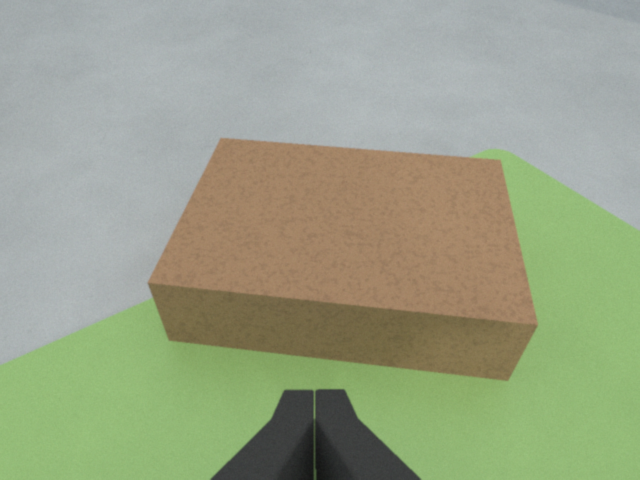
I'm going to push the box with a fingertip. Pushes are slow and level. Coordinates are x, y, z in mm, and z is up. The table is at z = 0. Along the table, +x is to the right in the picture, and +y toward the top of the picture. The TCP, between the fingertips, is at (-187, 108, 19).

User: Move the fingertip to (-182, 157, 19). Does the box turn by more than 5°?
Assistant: No

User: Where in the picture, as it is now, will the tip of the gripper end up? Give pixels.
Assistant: (332, 290)
